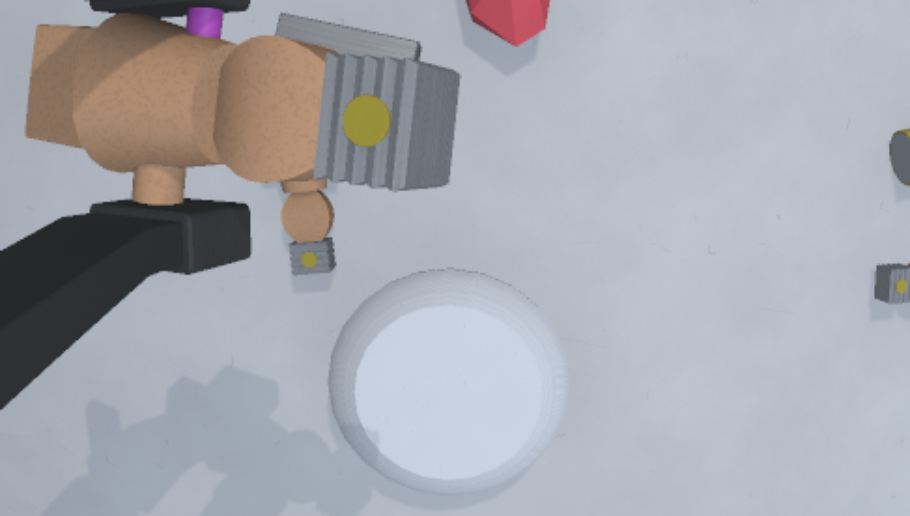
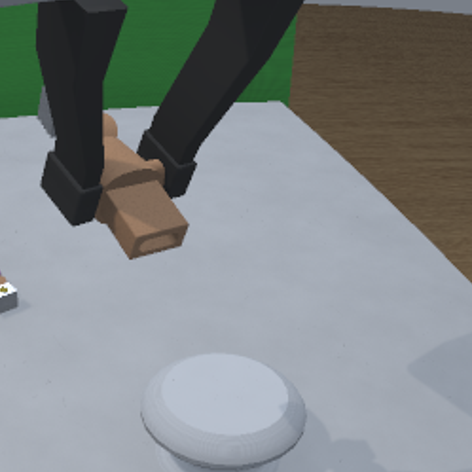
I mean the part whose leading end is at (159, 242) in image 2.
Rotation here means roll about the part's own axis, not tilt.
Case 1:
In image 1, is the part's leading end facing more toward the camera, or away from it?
away
